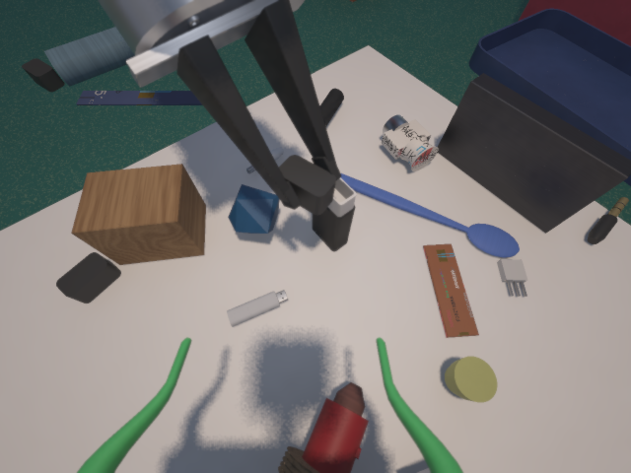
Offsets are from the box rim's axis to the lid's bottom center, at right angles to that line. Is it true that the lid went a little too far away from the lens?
No

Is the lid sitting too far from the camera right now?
No

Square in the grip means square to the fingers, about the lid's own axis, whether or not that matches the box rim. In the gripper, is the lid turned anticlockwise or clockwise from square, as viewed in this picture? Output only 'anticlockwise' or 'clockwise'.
anticlockwise

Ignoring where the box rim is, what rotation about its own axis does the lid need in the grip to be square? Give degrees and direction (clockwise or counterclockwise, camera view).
17° clockwise

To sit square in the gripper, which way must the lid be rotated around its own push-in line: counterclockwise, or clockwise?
It must be rotated clockwise, by 17 degrees.

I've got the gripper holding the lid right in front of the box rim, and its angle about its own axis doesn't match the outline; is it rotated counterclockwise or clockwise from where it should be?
It's rotated 17° counterclockwise from where it should be.

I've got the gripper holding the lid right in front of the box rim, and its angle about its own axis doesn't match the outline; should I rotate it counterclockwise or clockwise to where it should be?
Rotate it 17° clockwise.

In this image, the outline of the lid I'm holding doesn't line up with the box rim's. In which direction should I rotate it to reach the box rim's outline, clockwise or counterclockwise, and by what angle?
Clockwise, 17°.

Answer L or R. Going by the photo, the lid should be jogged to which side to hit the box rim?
R
